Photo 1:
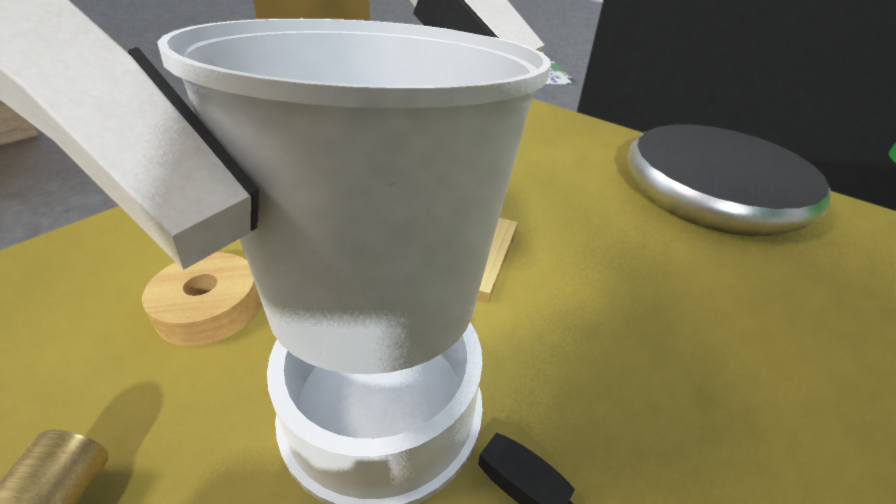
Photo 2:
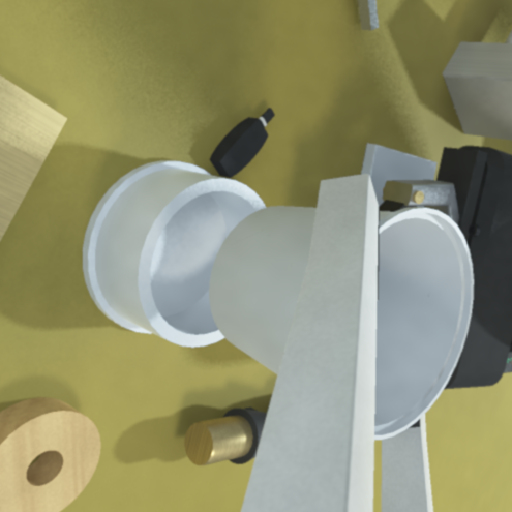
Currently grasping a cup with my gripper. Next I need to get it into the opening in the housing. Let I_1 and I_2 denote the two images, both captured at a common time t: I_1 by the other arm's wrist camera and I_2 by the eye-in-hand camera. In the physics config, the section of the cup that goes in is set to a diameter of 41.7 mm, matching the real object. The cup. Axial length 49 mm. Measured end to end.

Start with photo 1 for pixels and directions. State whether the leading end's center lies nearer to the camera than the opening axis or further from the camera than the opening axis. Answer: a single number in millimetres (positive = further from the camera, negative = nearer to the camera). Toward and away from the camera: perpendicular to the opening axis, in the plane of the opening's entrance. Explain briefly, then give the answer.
Photo 1: leading end at [374, 296], opening at [377, 352]
Photo 2: leading end at [272, 279], opening at [214, 264]
Let g be the gap along the axis, d the offset away from photo 1's camera, and s the offset to the right in photo 1
s ≈ 0.2 mm
In photo 1 it looks 11.5 mm out along the axis: 0.62 g + 0.79 d = 11.5
In photo 2 it looks 16.4 mm out along the axis: 0.69 g - 0.67 d - 0.29 s = 16.4
Solving: g = 21.6 mm, d = -2.4 mm
So: -2.4
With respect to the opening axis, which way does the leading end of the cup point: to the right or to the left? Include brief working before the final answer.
Leading end at [374, 296]
30 mm back along its center line: [370, 160]
If it were straight, that would be at [363, 169]
The difference has a component of 7.9 px to the right
At about 6.0 px/mm, that's 7.9 / 6.0 = 1.3 mm
Its back end leans asin(1.3 / 30) = 2° that way, so its leading end points to the left
So: left
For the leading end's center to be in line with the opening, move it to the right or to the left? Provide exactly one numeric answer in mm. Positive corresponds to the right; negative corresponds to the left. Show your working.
Leading end at [374, 296], opening at [377, 352]
Gap along the axis ≈ 21.7 mm
Pushed straight in, it lands at [379, 360]
Its miss has a component of 0.9 px to the right
Scale that way ≈ 4.2 px/mm
Offset = 0.9 / 4.2 = 0.2 mm
So: -0.2
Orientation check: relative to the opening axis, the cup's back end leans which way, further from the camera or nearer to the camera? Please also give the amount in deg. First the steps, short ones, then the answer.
Leading end at [374, 296]
30 mm back along its center line: [370, 160]
If it were straight, that would be at [363, 169]
The difference has a component of 8.9 px further from the camera
At about 2.87 px/mm, that's 8.9 / 2.87 = 3.1 mm
Its back end leans asin(3.1 / 30) = 6° that way, so its leading end points nearer to the camera
So: further, 6°
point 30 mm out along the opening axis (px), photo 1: [370, 259]
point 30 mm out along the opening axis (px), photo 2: [288, 289]
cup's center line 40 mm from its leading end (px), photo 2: [380, 315]
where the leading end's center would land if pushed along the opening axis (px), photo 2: [220, 262]
